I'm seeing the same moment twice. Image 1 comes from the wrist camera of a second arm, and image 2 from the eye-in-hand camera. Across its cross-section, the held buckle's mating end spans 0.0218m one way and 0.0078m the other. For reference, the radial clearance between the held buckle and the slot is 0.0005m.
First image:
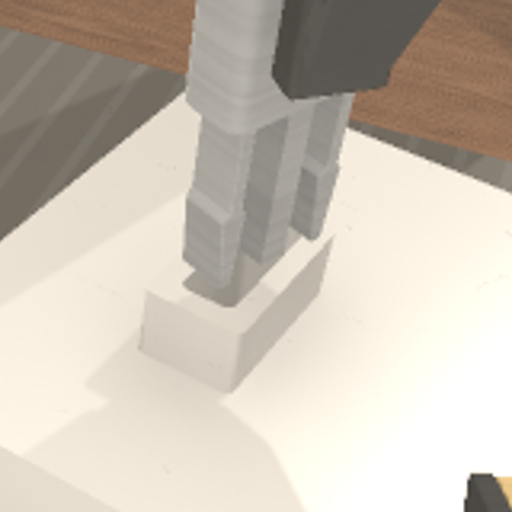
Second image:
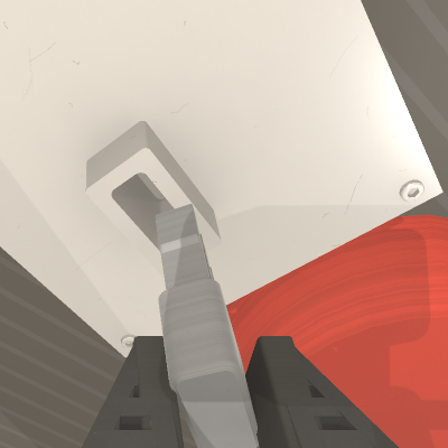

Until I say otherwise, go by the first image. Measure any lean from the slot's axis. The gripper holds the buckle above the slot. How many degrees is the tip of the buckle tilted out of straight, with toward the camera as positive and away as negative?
-2°
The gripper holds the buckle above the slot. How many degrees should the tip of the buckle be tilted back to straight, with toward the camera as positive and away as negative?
+2°
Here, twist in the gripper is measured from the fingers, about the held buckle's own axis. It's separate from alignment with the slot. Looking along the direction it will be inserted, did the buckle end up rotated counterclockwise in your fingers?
Yes
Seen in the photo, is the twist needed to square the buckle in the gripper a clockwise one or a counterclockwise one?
It's a clockwise twist.
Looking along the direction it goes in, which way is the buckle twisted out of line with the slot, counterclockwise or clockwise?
It's twisted 18° clockwise out of line.
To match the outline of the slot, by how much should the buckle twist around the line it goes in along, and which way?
Anticlockwise, 18°.
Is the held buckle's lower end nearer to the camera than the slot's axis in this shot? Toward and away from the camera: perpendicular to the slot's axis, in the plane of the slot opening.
Yes
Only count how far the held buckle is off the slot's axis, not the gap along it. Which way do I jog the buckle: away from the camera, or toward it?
away
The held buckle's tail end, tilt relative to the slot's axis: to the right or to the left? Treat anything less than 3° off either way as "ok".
ok
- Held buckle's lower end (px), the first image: [252, 247]
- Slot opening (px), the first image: [243, 258]
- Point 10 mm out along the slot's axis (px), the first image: [254, 202]
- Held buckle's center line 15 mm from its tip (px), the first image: [269, 157]
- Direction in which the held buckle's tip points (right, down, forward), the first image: [-0.04, 0.63, 0.77]
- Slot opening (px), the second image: [155, 217]
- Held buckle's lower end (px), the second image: [184, 245]
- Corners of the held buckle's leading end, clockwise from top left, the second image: [154, 215], [192, 203], [212, 272], [178, 282]
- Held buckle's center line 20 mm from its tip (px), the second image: [197, 310]
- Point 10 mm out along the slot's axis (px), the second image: [159, 245]
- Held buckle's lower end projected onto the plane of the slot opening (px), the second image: [181, 226]
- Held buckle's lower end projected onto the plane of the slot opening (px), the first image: [244, 285]
